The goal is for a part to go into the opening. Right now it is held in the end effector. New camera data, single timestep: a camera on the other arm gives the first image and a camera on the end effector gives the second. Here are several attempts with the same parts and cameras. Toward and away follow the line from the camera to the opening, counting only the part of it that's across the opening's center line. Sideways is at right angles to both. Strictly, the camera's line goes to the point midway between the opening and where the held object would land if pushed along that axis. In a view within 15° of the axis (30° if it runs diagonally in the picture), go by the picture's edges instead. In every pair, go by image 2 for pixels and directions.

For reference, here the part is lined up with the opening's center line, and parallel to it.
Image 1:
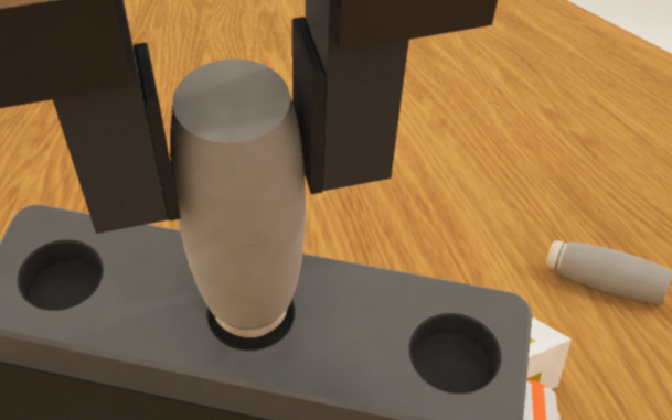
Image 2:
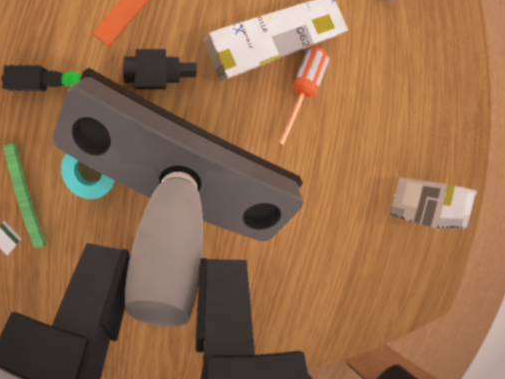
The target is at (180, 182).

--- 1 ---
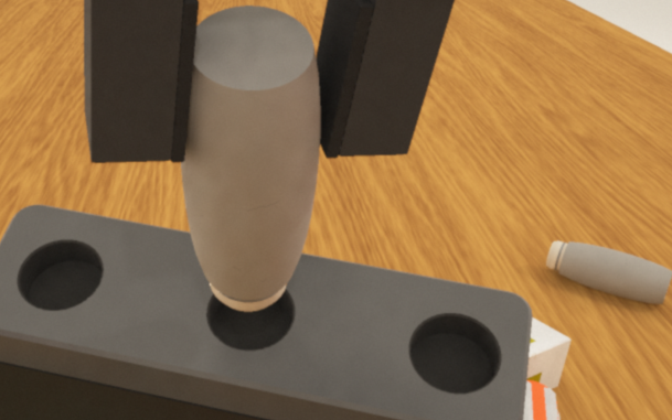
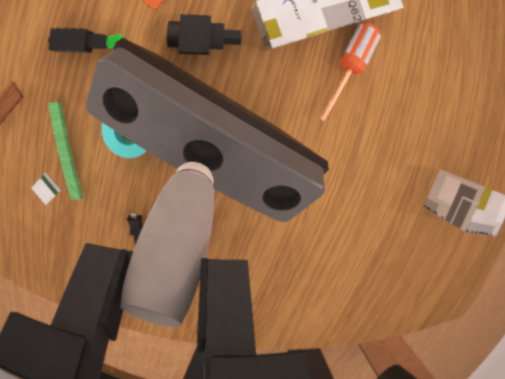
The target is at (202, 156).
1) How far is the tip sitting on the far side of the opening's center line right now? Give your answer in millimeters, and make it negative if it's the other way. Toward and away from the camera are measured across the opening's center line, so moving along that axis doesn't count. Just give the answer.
0

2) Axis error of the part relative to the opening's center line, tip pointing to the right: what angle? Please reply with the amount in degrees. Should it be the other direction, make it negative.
-3

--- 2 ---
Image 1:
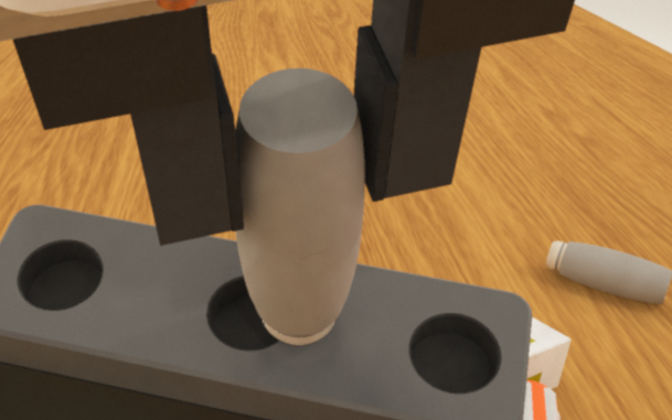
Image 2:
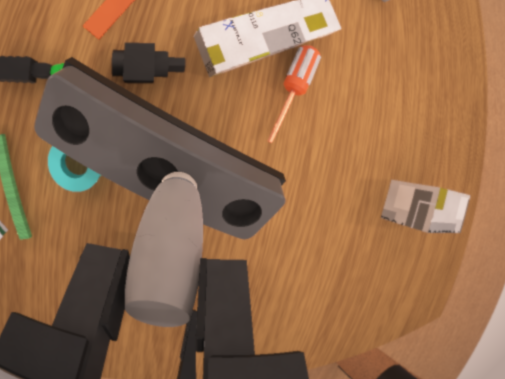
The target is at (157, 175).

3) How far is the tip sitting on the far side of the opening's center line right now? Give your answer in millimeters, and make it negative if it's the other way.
2

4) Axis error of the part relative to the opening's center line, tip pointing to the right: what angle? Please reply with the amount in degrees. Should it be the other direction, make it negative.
0

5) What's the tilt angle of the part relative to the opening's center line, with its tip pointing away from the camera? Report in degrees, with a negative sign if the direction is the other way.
0

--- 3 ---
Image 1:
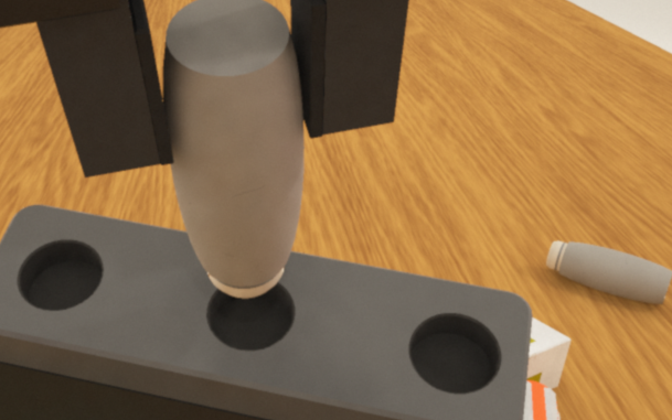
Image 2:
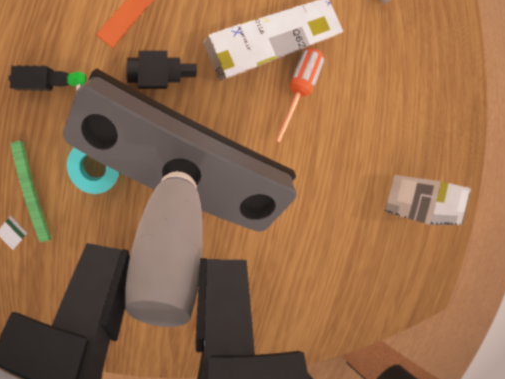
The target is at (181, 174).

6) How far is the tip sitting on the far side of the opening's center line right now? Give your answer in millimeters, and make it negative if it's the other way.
-3

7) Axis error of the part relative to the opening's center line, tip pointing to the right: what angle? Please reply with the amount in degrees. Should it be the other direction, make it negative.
-1

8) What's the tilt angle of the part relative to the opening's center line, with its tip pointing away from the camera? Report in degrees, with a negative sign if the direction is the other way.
0

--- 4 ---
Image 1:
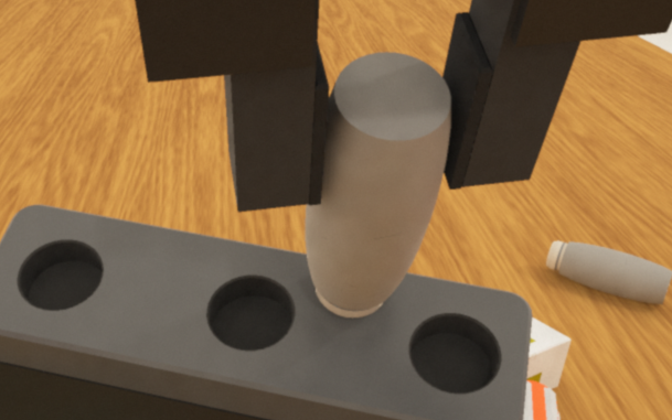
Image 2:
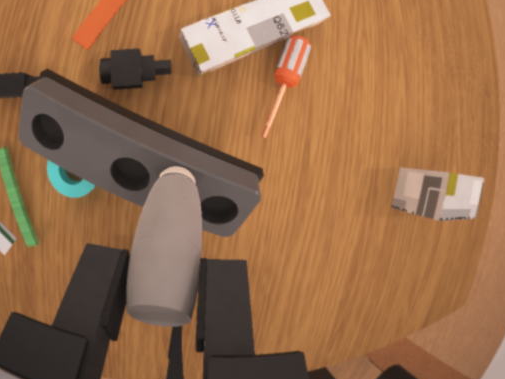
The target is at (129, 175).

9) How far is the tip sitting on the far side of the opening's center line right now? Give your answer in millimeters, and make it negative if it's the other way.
-9

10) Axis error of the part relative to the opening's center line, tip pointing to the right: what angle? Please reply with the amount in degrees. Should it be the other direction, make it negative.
-4

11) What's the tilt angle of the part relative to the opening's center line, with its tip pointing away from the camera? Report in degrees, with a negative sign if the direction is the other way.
-3

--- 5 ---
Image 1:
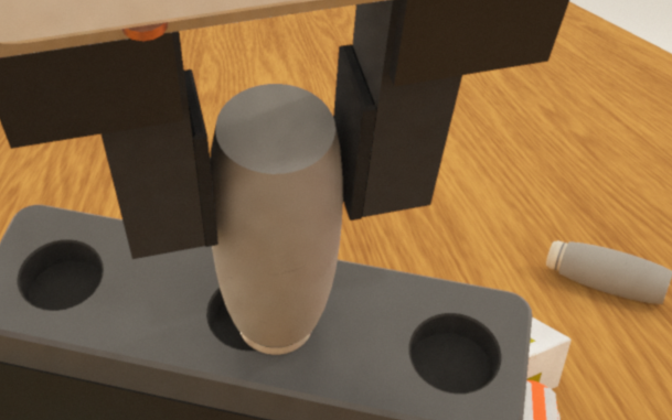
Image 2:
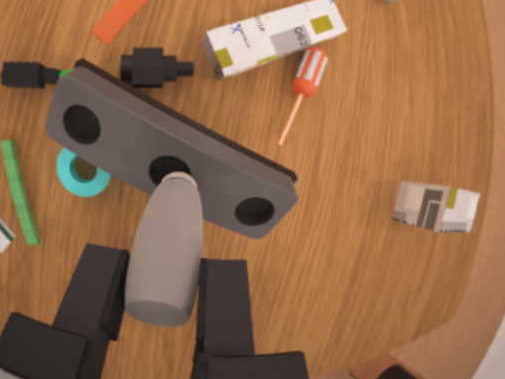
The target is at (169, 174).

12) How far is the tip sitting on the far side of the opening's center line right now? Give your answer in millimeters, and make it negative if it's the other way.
4

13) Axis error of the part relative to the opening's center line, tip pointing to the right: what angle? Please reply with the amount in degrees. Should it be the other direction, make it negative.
-1

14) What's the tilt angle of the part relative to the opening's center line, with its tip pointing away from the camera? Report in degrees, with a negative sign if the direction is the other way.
-2
